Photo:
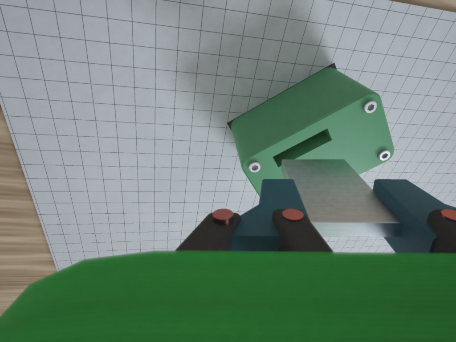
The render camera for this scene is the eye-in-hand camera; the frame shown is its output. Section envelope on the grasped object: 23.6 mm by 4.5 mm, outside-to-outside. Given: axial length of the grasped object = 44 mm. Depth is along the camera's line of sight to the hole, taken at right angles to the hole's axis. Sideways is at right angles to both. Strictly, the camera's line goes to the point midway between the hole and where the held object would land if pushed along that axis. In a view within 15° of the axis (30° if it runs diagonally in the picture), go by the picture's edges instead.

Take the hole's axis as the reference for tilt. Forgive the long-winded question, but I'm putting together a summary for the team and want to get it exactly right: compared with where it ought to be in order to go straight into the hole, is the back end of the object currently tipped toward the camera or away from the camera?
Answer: Toward
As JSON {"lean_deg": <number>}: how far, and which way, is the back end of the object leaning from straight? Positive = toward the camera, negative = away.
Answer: {"lean_deg": 12}
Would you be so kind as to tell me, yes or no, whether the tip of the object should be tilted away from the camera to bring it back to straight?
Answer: No
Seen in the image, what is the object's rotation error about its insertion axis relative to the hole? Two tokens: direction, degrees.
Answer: clockwise 29
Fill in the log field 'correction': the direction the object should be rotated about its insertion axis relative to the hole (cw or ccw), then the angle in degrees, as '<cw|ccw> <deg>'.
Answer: ccw 29
